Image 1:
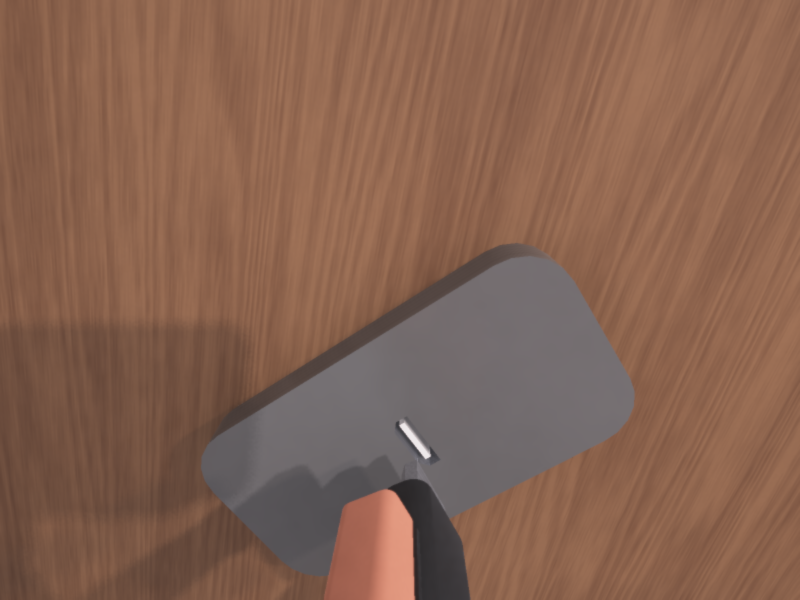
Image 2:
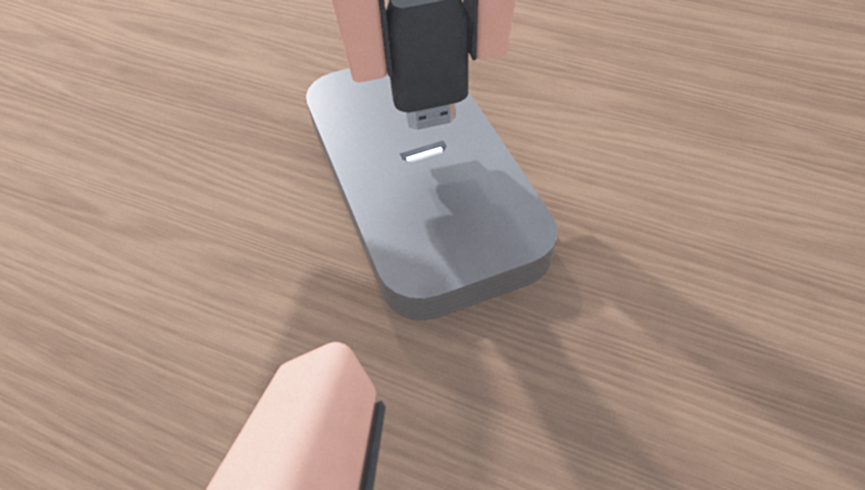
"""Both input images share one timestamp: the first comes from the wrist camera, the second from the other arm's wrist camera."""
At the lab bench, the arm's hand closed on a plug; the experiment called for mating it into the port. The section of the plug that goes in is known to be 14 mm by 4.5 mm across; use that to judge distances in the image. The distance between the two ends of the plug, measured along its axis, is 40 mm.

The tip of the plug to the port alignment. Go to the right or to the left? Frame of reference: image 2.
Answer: Left
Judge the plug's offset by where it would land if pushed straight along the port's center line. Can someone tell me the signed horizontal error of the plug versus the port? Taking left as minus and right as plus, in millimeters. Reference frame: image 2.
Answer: +2.7 mm
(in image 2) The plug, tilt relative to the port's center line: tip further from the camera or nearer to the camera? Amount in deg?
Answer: 0°
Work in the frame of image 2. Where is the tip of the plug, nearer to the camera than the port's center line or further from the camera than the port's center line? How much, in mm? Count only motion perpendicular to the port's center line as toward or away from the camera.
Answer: Further, 0.3 mm
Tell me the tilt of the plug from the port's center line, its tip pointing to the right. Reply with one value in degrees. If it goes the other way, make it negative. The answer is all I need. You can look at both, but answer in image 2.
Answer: 1
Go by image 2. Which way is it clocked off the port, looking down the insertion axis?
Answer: Clockwise
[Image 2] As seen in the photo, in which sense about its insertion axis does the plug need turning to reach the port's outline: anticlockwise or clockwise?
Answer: anticlockwise
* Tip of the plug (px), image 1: [421, 487]
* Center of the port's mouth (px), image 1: [415, 443]
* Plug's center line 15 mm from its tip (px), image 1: [424, 545]
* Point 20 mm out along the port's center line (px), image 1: [418, 508]
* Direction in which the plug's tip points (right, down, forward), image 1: [0.02, -0.34, 0.94]
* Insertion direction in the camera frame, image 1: [0.02, -0.35, 0.94]
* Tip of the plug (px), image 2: [432, 121]
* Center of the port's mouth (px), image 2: [424, 151]
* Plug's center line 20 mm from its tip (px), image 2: [428, 64]
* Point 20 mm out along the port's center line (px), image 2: [421, 99]
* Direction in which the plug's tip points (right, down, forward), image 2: [0.05, 0.60, 0.80]
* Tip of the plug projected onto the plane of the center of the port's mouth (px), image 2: [433, 150]
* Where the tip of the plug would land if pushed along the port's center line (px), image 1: [419, 452]
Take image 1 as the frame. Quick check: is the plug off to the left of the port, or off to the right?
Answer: It's off to the right.
